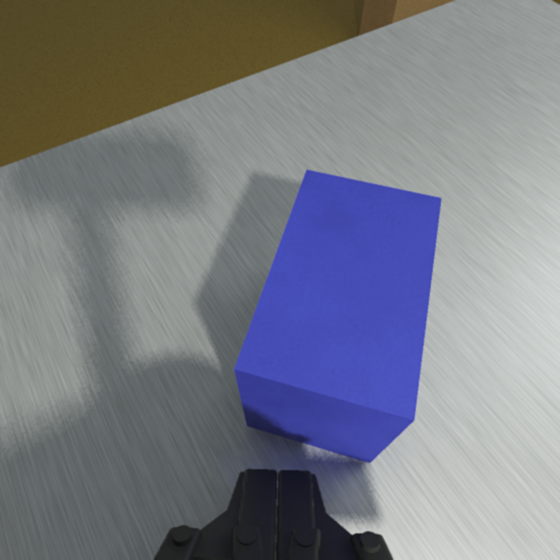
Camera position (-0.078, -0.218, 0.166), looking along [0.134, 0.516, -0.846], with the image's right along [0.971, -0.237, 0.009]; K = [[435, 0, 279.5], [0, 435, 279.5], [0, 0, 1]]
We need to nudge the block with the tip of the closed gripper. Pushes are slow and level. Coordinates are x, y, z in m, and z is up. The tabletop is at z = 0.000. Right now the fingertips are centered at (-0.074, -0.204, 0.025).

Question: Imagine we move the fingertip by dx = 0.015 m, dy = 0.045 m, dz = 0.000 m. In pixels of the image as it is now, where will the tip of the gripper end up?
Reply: (289, 343)

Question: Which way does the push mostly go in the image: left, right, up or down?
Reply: up

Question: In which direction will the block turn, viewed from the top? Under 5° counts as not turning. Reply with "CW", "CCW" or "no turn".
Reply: CW
